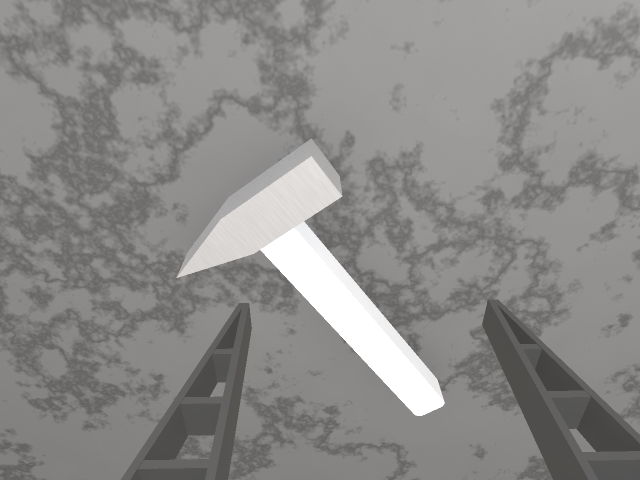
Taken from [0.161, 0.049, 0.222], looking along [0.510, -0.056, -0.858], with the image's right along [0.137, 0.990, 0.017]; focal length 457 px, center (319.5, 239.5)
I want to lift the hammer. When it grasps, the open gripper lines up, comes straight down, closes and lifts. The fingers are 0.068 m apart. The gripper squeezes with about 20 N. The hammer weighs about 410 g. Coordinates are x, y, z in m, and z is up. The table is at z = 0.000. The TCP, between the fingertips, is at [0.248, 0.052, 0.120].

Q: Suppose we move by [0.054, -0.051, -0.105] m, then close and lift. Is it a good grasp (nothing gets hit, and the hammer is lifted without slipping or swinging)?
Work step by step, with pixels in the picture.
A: Open fingertips: [201, 276] and [324, 274]
Their height above the table: 0.014 m
Way in: a finger hits the hammer at [330, 285].
Answer: No.
